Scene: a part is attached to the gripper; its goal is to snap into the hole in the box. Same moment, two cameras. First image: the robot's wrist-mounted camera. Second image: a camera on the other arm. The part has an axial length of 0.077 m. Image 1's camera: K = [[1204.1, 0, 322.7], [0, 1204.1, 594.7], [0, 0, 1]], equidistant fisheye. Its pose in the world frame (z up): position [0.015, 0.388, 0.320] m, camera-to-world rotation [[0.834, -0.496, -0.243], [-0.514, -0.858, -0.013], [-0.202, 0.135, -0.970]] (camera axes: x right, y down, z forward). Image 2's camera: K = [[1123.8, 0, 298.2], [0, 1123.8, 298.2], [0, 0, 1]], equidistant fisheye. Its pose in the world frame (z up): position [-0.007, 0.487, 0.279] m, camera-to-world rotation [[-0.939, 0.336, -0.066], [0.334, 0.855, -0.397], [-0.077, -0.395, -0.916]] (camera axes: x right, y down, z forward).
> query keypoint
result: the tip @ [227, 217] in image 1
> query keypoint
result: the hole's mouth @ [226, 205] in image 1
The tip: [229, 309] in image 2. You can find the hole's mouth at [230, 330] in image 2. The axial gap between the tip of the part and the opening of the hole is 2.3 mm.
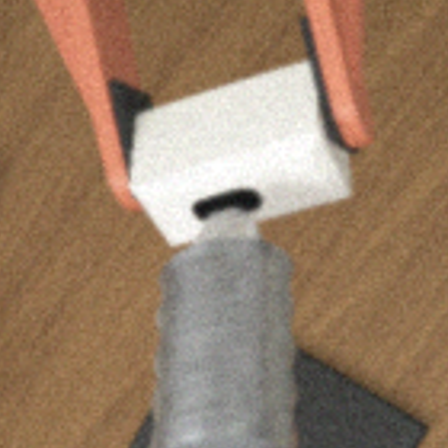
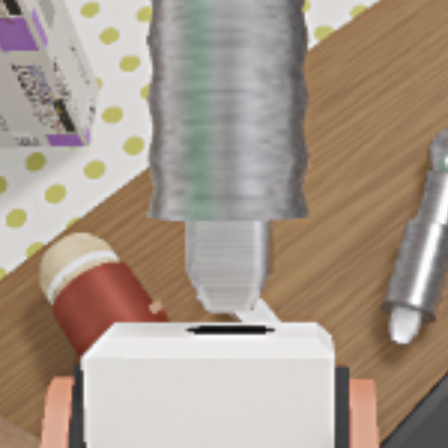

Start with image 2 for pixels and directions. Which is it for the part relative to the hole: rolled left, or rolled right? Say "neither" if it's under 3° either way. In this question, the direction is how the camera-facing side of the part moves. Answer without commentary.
neither
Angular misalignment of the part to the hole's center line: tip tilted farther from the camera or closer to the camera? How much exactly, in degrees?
0°
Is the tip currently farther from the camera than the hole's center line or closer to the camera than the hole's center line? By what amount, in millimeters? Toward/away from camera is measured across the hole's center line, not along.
Farther, 0.1 mm
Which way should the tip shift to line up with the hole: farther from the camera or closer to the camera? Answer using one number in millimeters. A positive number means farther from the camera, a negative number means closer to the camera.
-0.1
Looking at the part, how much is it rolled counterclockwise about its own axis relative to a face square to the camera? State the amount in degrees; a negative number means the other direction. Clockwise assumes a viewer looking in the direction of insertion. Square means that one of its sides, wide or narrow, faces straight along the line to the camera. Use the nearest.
-4
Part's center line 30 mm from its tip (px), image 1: [223, 400]
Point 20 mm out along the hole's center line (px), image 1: [223, 320]
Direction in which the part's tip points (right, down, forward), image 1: [-0.03, -0.90, 0.42]
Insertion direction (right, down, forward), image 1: [-0.03, -0.91, 0.42]
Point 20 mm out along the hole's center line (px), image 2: [229, 149]
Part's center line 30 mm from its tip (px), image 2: [227, 38]
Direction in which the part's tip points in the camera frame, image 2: [0.00, 0.99, 0.15]
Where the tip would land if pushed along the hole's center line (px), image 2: [229, 329]
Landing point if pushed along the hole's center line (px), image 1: [227, 205]
